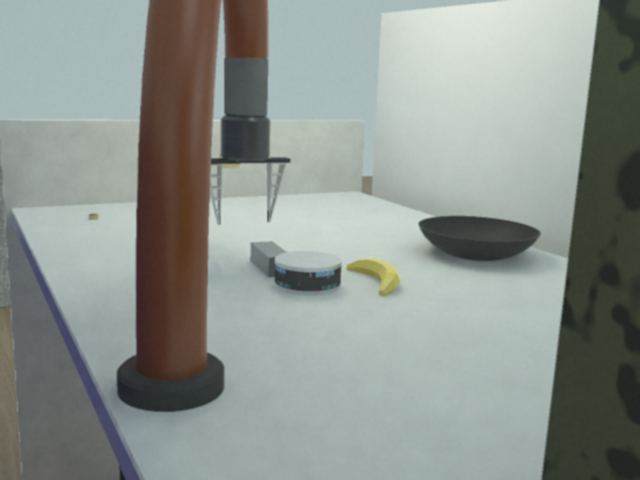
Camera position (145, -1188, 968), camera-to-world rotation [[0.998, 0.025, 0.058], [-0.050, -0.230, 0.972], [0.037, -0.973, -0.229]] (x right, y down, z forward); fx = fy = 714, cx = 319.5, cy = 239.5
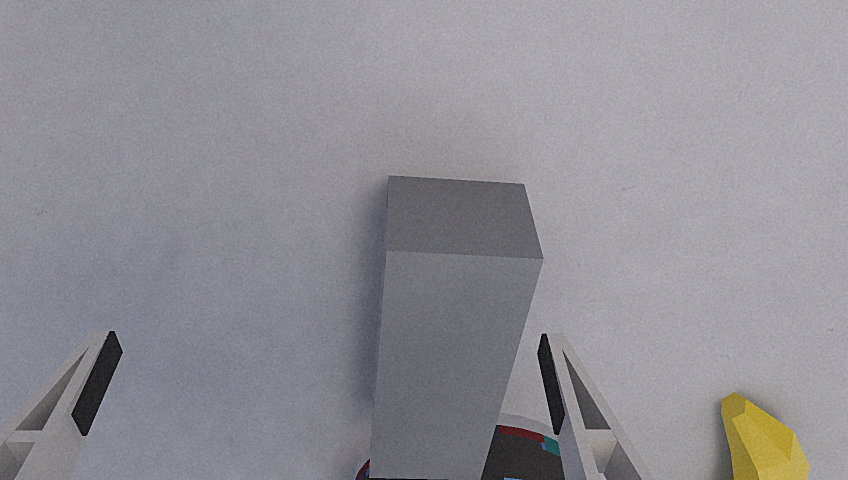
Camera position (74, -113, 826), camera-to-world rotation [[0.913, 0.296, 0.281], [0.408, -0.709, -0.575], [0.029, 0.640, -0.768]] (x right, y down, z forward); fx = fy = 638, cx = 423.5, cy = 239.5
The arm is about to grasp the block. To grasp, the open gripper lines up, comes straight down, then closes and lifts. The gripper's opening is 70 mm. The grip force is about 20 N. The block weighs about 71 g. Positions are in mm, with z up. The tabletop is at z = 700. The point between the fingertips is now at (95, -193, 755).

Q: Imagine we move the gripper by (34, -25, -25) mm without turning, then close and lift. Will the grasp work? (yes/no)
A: no

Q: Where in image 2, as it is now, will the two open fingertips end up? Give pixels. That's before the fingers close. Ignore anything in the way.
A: (293, 363) and (589, 364)

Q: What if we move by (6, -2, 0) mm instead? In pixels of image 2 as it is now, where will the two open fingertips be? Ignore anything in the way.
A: (157, 358) and (564, 359)

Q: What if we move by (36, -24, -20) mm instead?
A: (301, 378) and (605, 378)
